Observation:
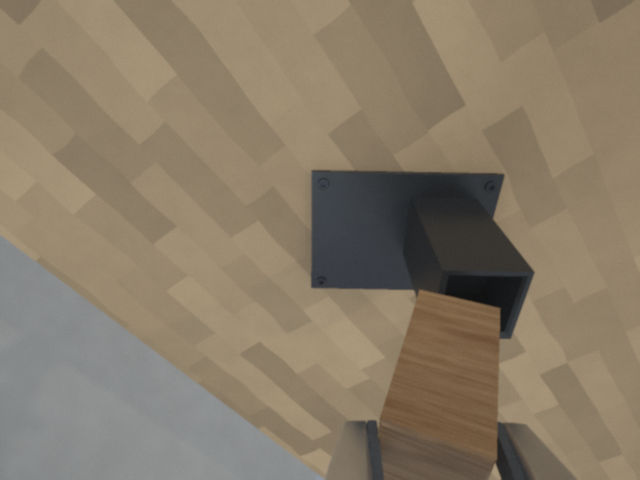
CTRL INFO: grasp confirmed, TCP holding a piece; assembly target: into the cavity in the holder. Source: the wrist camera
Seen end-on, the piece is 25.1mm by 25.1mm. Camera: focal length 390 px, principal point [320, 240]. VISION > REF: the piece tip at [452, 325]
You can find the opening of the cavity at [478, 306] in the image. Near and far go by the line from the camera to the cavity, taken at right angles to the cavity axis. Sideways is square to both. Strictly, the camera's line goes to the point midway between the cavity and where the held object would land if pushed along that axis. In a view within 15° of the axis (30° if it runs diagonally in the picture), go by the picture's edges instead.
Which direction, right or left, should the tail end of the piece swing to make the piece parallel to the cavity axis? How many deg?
right, 19°

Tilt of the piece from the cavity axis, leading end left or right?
right

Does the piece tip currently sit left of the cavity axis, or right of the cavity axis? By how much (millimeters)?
left, 10.9 mm

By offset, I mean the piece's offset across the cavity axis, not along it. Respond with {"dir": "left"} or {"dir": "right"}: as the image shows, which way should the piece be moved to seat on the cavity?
{"dir": "right"}

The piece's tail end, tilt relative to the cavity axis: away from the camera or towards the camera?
towards

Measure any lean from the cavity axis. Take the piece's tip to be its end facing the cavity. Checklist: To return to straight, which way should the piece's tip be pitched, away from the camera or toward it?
The tip should be pitched 11° toward the camera.

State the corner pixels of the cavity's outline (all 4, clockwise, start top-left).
[449, 277], [524, 278], [505, 333], [436, 332]

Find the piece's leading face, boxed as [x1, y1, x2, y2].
[414, 290, 496, 359]

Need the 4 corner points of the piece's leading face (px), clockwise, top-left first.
[422, 290], [496, 308], [481, 359], [414, 340]

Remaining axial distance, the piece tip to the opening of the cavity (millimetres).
9.0 mm

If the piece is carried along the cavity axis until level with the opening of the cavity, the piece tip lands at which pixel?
[445, 308]

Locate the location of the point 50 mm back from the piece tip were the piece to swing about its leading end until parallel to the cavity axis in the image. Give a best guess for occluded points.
[511, 475]
